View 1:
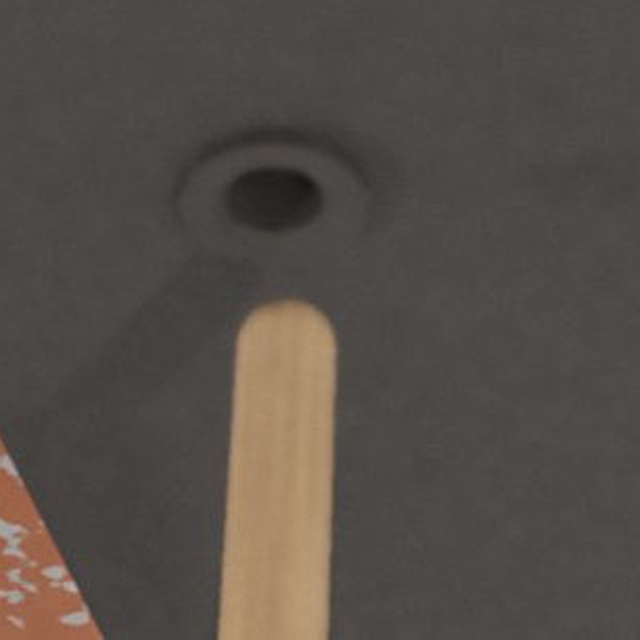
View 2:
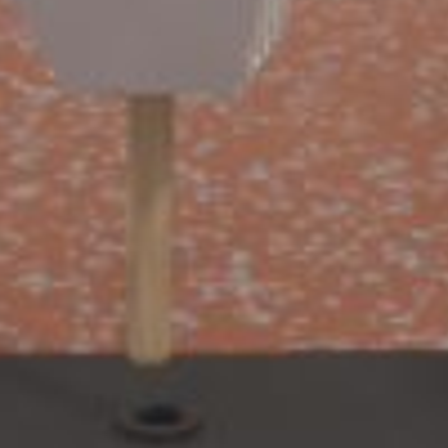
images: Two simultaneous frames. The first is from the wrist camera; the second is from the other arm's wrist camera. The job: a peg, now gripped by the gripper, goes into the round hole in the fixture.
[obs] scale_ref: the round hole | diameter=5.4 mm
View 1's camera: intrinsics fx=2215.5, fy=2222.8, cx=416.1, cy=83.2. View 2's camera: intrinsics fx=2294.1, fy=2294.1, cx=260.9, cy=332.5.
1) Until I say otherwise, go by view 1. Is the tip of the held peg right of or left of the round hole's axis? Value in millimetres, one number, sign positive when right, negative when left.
0.8
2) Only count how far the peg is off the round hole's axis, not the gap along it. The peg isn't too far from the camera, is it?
Yes, it is.
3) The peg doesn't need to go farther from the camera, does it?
No, it doesn't.
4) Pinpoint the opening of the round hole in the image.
[273, 207]
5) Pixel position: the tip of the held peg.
[288, 310]
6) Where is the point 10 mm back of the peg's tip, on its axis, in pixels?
[280, 477]
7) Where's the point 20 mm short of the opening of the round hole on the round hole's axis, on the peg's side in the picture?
[271, 538]
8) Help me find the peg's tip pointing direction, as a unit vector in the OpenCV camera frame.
[0.00, -0.72, 0.69]
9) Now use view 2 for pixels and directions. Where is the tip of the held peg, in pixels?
[148, 365]
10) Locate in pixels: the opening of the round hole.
[158, 414]
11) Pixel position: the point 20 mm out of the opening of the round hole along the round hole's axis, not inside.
[158, 243]
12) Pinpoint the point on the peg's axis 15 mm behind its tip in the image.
[149, 234]
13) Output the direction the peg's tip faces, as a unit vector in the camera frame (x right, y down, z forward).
[-0.02, 0.94, 0.35]
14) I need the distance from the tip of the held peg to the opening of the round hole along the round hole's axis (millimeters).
6.0
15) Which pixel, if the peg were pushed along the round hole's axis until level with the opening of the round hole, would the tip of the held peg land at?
[148, 416]
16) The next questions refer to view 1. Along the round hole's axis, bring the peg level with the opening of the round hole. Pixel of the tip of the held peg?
[288, 219]
